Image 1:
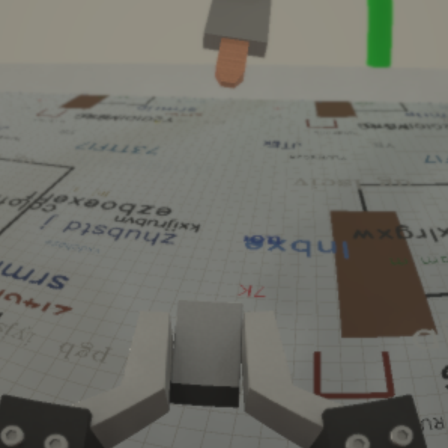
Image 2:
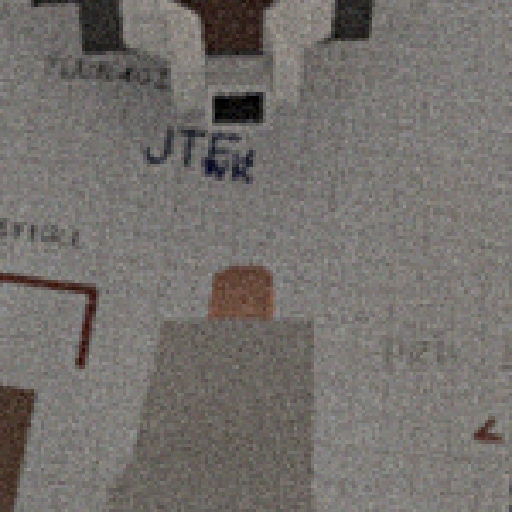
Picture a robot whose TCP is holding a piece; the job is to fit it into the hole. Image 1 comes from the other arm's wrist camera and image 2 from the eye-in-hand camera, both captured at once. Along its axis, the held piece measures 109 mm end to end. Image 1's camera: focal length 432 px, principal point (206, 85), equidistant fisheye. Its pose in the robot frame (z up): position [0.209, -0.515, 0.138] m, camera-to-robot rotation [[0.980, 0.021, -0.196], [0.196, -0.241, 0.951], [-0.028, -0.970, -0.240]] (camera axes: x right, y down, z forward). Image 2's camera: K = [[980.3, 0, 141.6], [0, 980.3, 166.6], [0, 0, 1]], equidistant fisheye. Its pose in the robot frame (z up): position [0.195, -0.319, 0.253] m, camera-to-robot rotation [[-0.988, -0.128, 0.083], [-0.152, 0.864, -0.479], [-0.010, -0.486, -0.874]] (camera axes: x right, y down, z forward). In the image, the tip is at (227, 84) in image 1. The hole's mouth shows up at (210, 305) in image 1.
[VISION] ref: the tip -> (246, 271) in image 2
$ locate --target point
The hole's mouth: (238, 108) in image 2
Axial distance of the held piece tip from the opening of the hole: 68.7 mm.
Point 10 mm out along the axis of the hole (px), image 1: (213, 266)
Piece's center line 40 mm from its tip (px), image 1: (241, 8)
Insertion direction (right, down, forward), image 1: [-0.07, 0.74, -0.67]
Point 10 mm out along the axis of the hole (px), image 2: (239, 127)
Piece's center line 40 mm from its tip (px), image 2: (227, 436)
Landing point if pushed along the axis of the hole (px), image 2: (232, 105)
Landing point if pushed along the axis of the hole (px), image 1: (216, 305)
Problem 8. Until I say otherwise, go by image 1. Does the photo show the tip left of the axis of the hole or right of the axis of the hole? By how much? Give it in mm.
Right, 1.2 mm
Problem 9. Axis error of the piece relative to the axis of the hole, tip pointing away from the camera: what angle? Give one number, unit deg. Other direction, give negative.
0
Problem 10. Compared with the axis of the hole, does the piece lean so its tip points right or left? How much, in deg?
Left, 6°
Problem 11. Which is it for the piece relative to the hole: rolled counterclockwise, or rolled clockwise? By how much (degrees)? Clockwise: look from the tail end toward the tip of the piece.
Counterclockwise, 4°
